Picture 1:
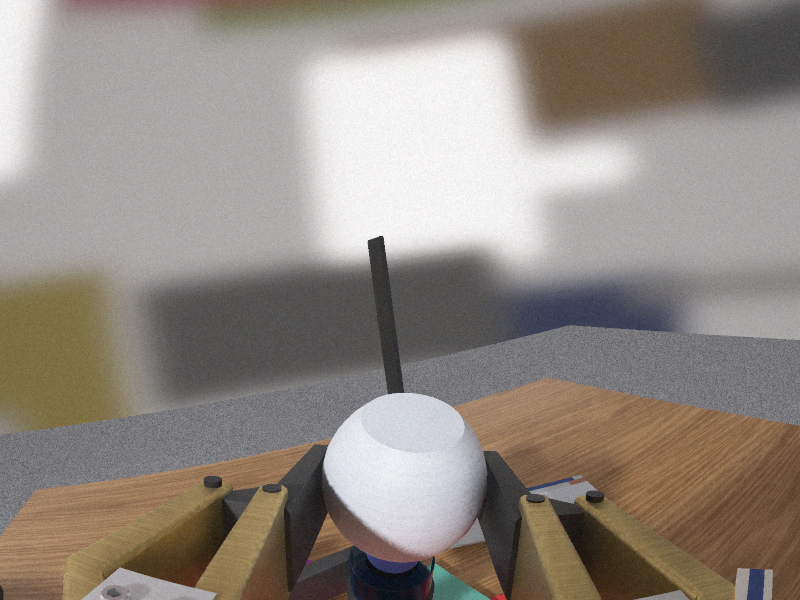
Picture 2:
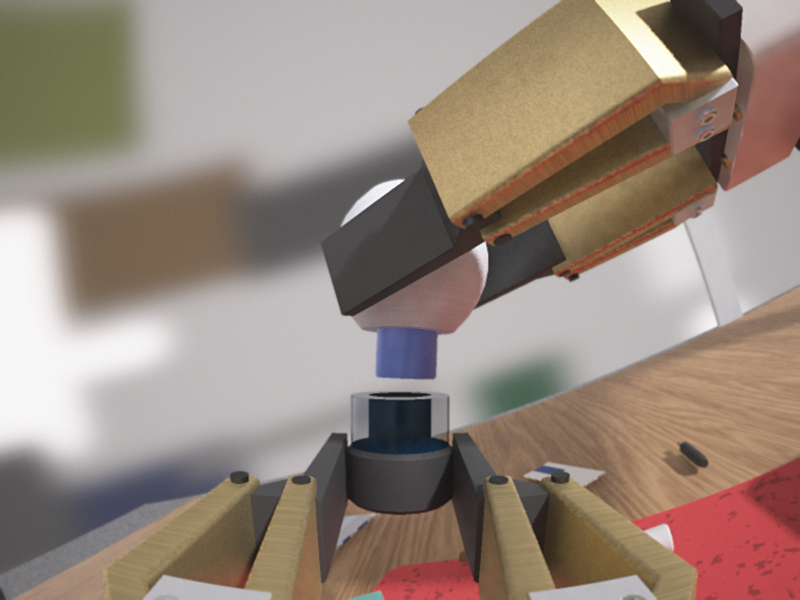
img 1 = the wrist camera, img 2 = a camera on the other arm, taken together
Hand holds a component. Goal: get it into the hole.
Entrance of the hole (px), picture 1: (392, 557)
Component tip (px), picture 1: (392, 553)
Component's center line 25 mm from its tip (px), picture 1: (399, 508)
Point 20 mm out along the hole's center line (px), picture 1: (394, 523)
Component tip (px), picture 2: (405, 378)
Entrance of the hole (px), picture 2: (400, 394)
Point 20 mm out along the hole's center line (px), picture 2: (400, 333)
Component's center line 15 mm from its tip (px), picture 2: (407, 332)
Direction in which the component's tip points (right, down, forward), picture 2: [-0.04, 0.99, -0.16]
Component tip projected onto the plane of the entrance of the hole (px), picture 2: (405, 395)
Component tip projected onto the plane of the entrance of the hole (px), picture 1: (392, 561)
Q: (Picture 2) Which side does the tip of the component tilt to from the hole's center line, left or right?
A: Left
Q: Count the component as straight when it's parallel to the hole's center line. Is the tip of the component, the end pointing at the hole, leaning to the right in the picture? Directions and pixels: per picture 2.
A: No
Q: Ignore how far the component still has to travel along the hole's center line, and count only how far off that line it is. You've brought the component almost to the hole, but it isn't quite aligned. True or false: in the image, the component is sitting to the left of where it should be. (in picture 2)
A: False
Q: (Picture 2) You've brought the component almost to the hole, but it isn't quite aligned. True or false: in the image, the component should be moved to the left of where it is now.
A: True
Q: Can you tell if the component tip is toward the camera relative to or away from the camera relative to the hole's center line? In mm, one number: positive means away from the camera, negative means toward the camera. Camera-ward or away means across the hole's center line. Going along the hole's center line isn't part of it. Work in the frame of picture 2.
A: -1
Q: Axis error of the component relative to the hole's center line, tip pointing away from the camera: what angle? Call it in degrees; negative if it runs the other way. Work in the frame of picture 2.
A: -2
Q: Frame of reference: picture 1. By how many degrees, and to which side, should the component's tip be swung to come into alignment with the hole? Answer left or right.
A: 3 degrees, right
